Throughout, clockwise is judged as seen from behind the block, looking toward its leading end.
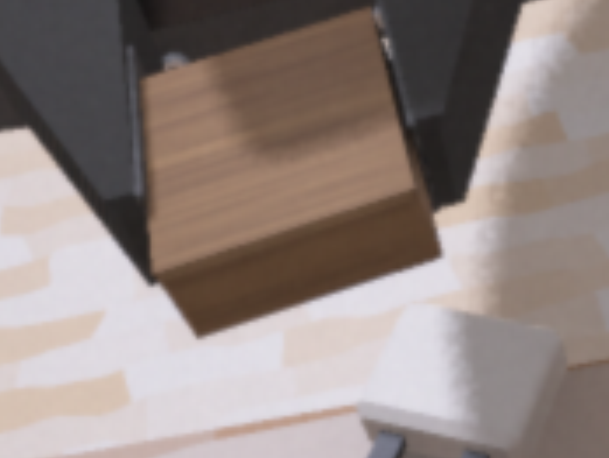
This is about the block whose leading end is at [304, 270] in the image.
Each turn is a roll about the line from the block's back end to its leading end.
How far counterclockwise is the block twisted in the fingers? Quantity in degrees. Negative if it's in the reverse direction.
-4.9
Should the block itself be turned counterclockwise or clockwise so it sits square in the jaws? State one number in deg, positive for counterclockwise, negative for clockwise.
4.9
